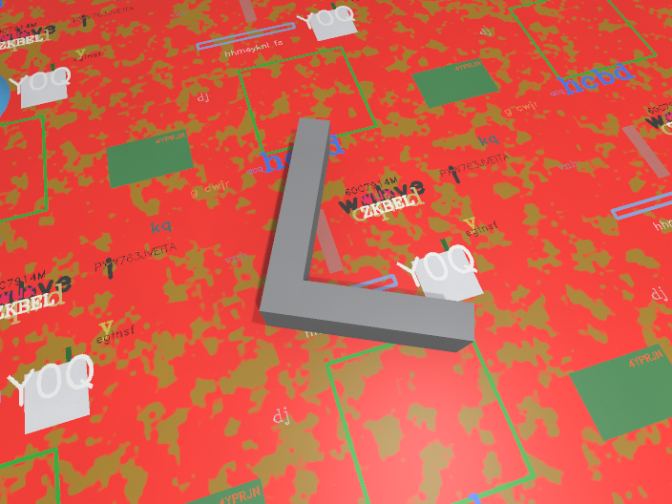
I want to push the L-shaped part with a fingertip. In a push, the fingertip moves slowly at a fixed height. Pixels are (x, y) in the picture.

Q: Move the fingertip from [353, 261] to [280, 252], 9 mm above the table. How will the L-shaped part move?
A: It slides along with almost no turn.

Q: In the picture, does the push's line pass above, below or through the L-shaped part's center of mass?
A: Through it
